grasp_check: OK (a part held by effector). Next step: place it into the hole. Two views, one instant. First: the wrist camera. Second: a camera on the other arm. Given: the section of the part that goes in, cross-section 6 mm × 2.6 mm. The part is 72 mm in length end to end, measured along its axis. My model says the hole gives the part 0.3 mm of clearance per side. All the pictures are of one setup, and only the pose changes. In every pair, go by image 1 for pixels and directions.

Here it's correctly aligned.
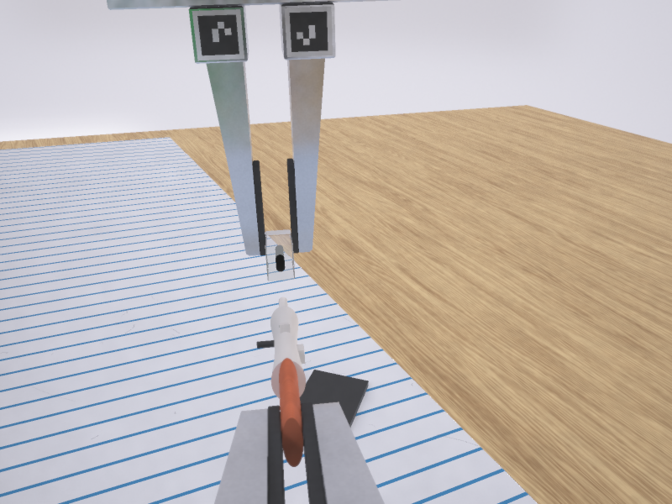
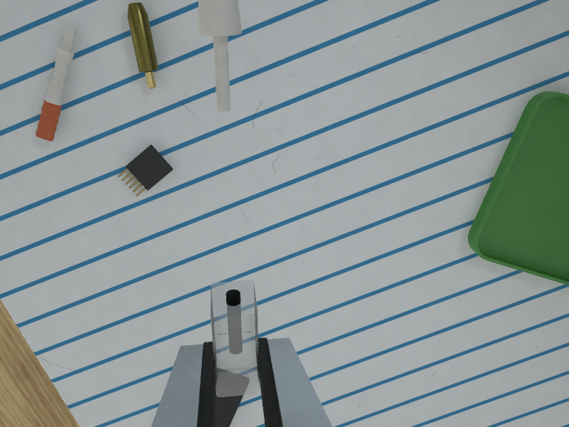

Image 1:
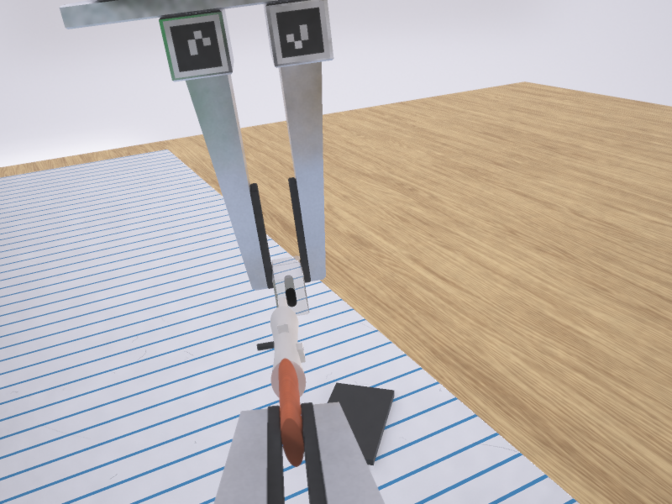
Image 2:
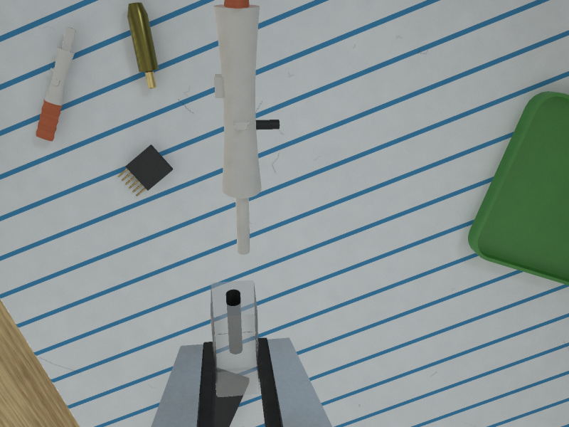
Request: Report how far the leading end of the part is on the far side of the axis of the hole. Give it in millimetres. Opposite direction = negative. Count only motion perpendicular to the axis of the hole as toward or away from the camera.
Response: -3
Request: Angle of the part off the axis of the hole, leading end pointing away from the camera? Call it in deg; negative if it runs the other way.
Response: 0
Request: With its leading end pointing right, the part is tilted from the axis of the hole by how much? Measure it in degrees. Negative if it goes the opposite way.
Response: 1
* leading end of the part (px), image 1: [283, 305]
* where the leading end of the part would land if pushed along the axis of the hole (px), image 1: [281, 289]
